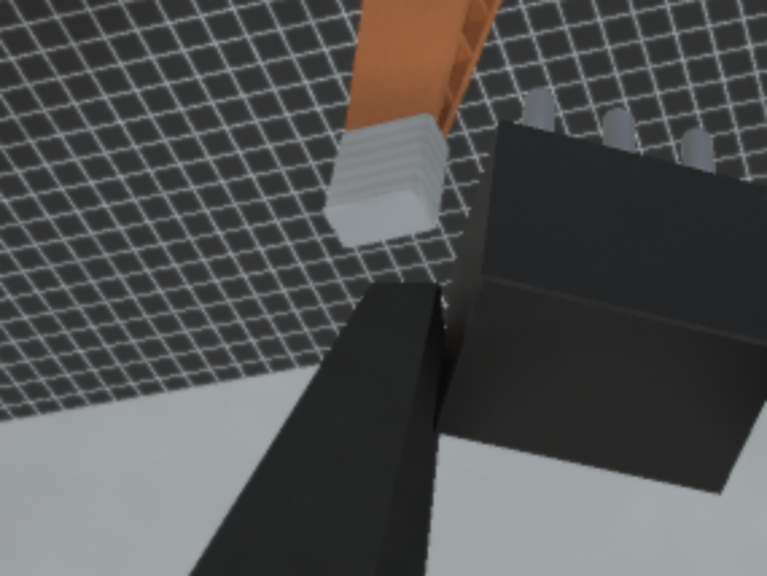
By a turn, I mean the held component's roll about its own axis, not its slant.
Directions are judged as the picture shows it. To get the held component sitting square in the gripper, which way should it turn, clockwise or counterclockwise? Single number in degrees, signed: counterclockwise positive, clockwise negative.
17

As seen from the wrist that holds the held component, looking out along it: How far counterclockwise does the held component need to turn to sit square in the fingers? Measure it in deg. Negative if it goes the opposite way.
17

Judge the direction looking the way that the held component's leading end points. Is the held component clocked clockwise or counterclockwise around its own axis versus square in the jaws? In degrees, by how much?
clockwise, 17°
